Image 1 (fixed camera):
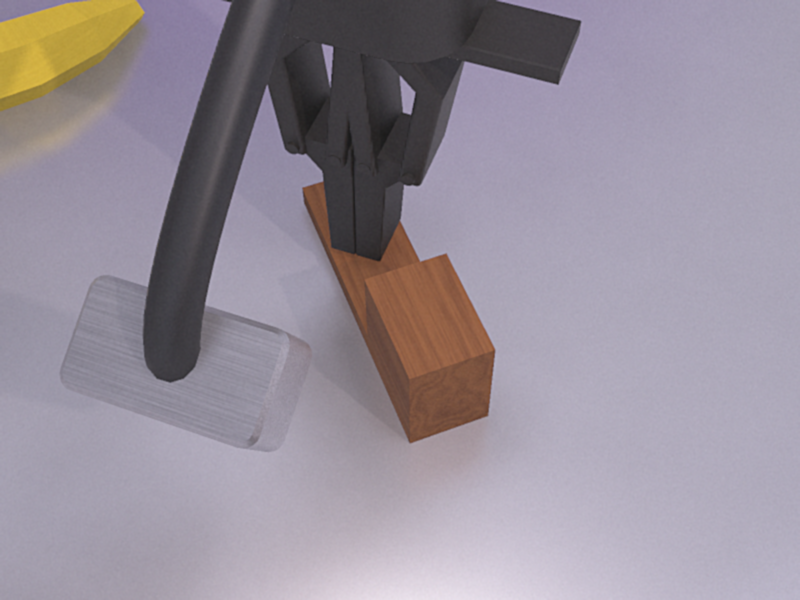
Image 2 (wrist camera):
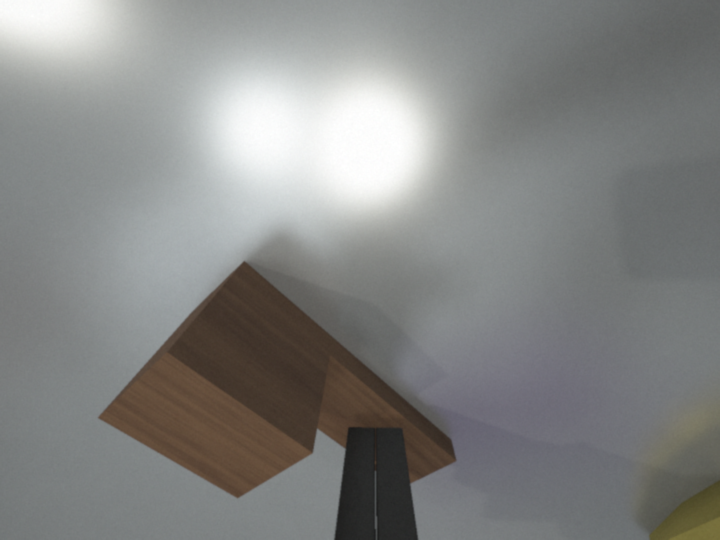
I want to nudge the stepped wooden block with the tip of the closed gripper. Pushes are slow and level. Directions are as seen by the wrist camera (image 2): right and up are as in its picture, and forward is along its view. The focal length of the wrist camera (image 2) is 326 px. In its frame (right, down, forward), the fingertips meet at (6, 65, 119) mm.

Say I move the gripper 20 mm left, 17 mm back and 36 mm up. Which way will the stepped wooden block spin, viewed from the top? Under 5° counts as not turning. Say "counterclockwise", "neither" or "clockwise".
counterclockwise
